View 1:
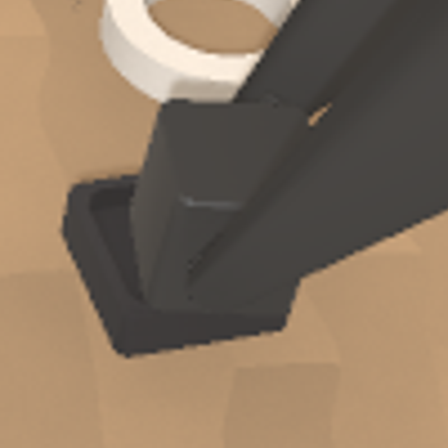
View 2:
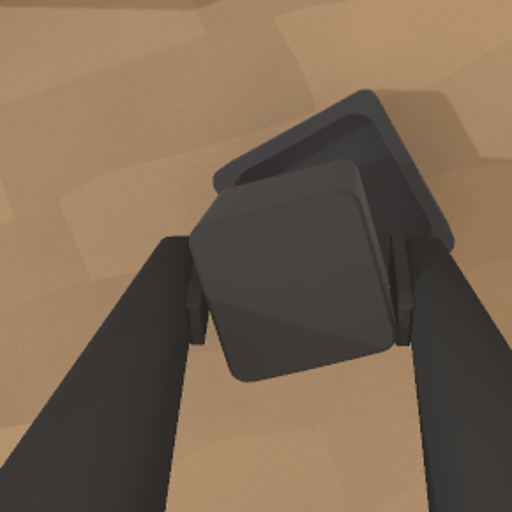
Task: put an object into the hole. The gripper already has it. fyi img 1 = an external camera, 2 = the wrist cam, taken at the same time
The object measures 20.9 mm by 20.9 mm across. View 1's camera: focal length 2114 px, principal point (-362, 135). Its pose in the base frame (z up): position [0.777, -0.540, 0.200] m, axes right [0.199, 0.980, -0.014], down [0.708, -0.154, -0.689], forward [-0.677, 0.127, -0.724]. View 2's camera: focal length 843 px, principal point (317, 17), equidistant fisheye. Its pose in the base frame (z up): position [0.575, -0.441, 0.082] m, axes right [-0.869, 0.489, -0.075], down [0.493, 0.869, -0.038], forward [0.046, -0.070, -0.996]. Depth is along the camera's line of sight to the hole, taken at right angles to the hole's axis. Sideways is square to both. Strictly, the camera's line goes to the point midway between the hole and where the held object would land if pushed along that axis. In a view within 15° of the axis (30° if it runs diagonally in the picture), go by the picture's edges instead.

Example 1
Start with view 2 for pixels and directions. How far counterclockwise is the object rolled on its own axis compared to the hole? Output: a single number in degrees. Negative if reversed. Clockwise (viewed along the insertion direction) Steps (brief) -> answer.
Across its leading end, its midline runs from (236, 258) to (370, 224)
Matched to the hole, that would run from (243, 273) to (363, 209)
So it's rolled about 14° clockwise
Answer: -14

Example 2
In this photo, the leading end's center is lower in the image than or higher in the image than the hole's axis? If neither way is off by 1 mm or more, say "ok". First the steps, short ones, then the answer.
Leading end at (302, 242), hole at (333, 213)
Gap along the axis ≈ 0.8 mm
Pushed straight in, it lands at (303, 241)
Its miss has a component of 28.4 px down in the image
Scale that way ≈ 6.77 px/mm
Offset = 28.4 / 6.77 = 4.2 mm
Answer: lower

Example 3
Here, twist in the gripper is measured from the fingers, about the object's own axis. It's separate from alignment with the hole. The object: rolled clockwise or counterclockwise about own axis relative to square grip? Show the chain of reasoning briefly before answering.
Across its leading end, its midline runs from (236, 258) to (370, 224)
Square in the fingers, that would run from (233, 241) to (372, 242)
So it's rolled about 15° counterclockwise
Answer: counterclockwise

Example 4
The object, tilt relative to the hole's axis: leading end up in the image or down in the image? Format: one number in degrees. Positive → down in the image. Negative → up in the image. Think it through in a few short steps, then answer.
Leading end at (302, 242)
20 mm back along its center line: (294, 285)
If it were straight, that would be at (287, 279)
The difference has a component of 5.5 px down in the image
At about 7.93 px/mm, that's 5.5 / 7.93 = 0.7 mm
Its back end leans asin(0.7 / 20) = 2° that way, so its leading end points up in the image
Answer: -2

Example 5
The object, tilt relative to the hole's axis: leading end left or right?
left

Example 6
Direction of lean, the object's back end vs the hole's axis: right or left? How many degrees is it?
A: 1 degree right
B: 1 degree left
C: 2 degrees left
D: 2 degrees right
D
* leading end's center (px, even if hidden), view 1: (207, 260)
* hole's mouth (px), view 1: (181, 236)
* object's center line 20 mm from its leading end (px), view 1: (239, 164)
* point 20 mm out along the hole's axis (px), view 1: (206, 143)
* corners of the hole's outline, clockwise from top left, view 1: (81, 192), (224, 168), (285, 282), (135, 308)
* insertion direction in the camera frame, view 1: [0.01, 0.69, 0.72]
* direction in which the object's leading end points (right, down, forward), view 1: [-0.03, 0.71, 0.70]
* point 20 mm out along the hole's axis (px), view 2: (323, 245)
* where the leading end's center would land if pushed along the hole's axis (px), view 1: (206, 264)
